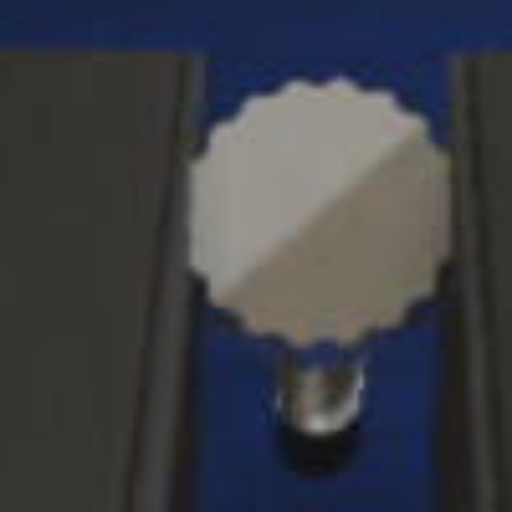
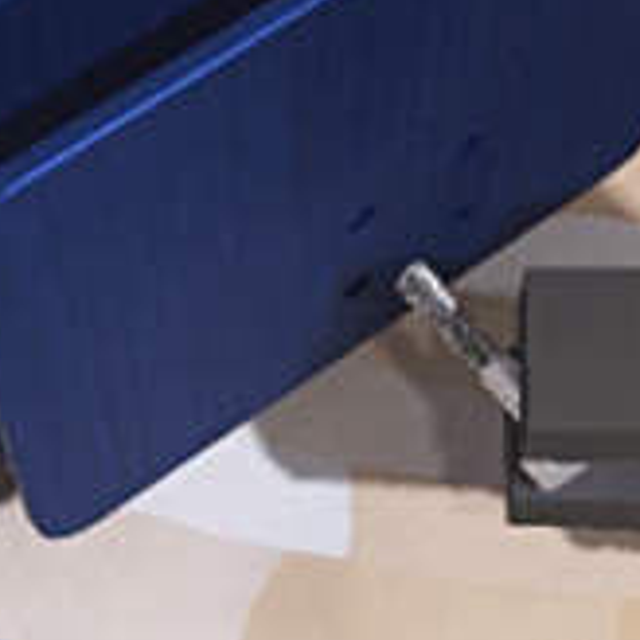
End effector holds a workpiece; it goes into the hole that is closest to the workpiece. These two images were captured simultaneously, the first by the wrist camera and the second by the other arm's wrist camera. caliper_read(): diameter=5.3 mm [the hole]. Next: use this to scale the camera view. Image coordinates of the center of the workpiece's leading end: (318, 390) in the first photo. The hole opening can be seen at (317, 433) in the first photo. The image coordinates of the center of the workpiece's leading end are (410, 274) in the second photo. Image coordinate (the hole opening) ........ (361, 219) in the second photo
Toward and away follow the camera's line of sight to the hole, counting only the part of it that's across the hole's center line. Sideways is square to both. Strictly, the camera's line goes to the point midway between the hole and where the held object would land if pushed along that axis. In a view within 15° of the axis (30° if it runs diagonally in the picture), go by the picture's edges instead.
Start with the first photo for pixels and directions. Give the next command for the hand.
It's lined up and straight, so guide it straight in.
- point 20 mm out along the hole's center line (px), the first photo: (319, 349)
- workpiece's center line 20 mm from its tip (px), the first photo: (320, 296)
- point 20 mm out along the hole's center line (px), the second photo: (452, 321)
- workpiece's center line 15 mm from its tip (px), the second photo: (481, 353)
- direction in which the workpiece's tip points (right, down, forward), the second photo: [-0.61, -0.72, 0.33]
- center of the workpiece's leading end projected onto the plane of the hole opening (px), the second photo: (361, 219)
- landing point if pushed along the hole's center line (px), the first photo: (317, 433)

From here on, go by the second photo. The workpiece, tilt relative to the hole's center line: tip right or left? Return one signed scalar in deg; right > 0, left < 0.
0
